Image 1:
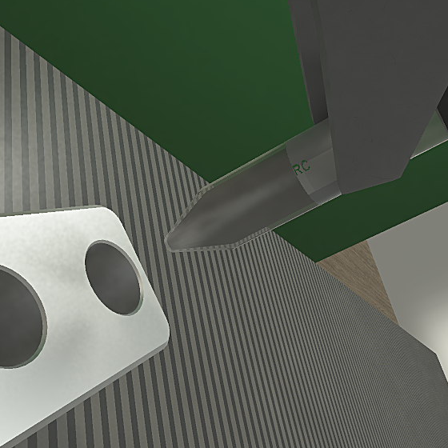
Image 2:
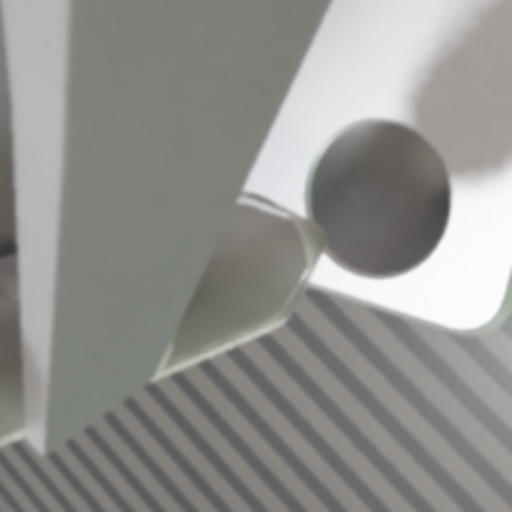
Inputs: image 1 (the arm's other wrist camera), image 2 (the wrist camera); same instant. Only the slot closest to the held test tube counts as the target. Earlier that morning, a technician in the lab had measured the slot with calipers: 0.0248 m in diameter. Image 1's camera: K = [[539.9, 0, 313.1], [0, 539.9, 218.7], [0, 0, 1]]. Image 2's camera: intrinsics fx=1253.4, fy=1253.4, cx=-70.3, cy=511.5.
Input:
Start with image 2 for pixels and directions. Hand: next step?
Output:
Move the held test tube 2.2 mm toward the top of the picture. Then push it straight in.
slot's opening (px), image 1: (115, 277)
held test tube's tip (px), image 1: (169, 244)
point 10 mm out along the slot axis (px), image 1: (141, 264)
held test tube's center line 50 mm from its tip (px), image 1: (307, 171)
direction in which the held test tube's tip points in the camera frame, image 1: [-0.86, 0.44, 0.25]
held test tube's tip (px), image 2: (311, 239)
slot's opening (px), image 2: (374, 200)
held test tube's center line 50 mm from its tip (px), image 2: (105, 313)
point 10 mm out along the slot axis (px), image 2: (342, 213)
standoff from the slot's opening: 20.9 mm
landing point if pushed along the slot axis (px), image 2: (382, 212)
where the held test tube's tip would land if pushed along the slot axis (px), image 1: (116, 271)
